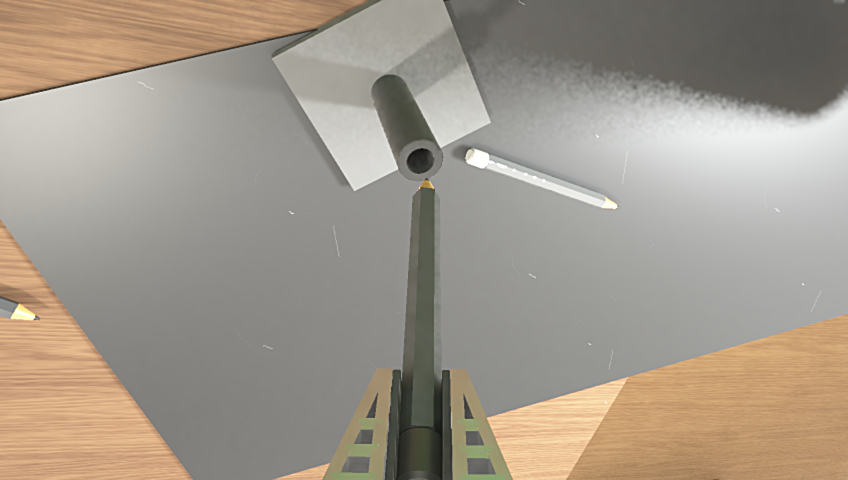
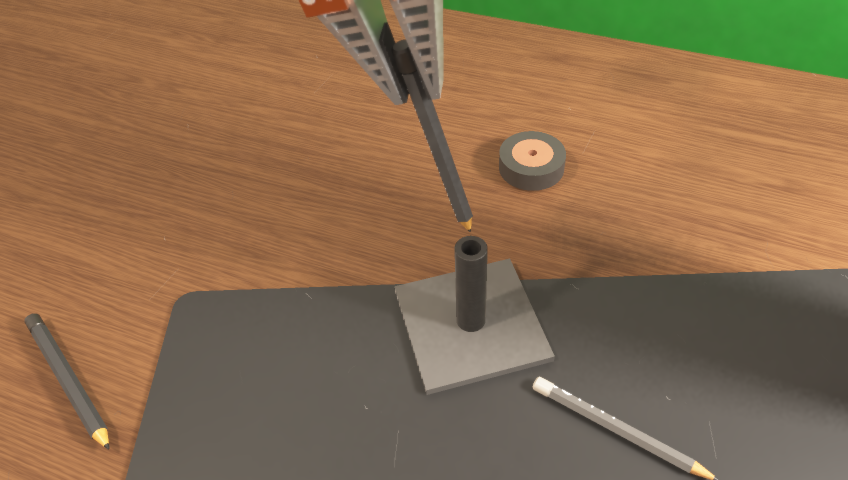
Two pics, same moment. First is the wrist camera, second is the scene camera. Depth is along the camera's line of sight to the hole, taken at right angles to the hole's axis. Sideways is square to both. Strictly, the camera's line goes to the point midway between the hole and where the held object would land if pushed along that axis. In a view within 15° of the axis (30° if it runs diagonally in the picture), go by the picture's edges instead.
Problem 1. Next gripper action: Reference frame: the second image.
Swing the held part's tail end 14° to the right, pivoting on its leading end. Move the held part 0.6 mm to the right. Then push it straight in.
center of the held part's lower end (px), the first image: (426, 179)
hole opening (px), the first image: (420, 161)
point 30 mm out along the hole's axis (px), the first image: (439, 203)
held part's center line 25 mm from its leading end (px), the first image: (425, 219)
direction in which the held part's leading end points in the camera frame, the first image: [0.02, -0.61, 0.79]
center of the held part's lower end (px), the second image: (469, 231)
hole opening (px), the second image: (471, 247)
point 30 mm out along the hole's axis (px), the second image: (471, 209)
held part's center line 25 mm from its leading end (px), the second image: (458, 199)
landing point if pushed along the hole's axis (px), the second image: (469, 247)
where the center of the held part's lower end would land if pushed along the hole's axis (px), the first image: (419, 161)
